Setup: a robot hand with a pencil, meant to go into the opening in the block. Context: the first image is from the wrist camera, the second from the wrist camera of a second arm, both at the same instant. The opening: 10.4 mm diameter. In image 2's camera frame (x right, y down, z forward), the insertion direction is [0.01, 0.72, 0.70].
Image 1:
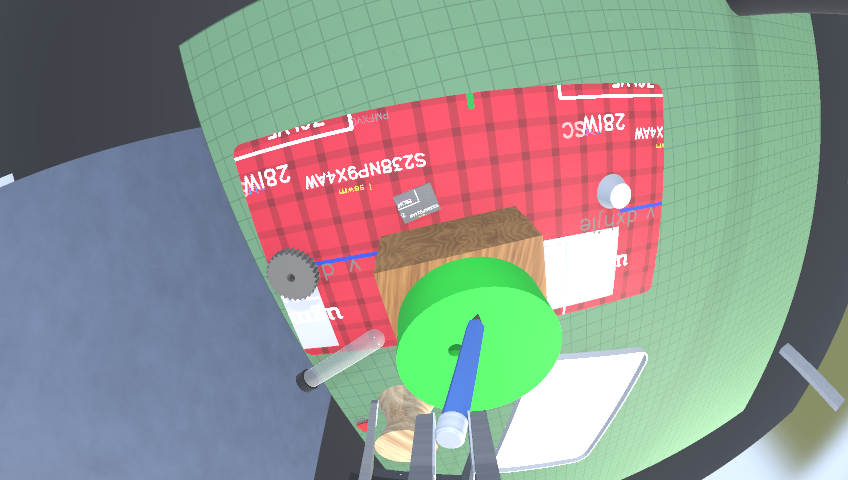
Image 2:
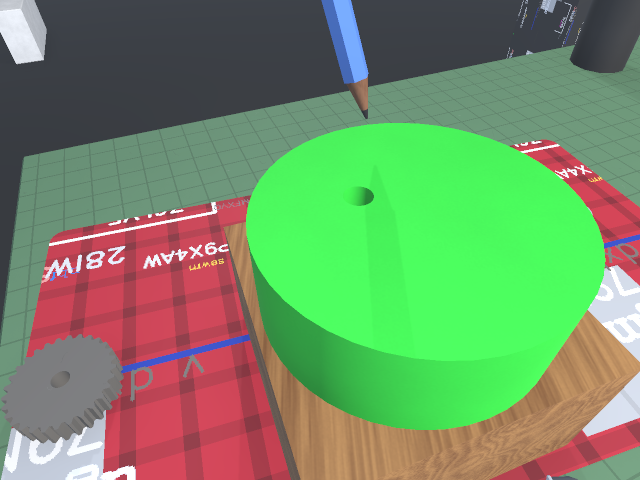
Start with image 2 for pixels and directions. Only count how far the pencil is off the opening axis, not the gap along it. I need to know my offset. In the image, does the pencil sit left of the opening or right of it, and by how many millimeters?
Right of it, 1 mm
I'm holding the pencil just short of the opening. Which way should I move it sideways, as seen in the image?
Left.
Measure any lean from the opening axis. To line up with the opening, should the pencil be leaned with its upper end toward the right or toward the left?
Its upper end should be leaned toward the right.
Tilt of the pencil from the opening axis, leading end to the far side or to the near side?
Near side
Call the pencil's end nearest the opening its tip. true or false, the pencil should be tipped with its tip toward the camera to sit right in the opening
false
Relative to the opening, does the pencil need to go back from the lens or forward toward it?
Forward toward the lens, 35 mm.
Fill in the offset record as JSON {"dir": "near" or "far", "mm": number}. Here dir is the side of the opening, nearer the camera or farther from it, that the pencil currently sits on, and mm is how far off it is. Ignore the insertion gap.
{"dir": "far", "mm": 35}
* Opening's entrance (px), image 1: (456, 350)
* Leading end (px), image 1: (477, 314)
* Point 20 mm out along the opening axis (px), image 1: (460, 372)
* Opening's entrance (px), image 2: (358, 195)
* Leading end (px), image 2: (366, 118)
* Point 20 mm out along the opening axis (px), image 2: (361, 143)
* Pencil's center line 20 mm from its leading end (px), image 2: (353, 65)
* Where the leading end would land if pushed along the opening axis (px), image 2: (365, 140)
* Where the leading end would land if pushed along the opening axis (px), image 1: (474, 305)
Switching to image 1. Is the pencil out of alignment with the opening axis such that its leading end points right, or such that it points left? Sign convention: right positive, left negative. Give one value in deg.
12
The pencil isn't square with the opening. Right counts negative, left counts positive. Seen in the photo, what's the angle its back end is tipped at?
12°
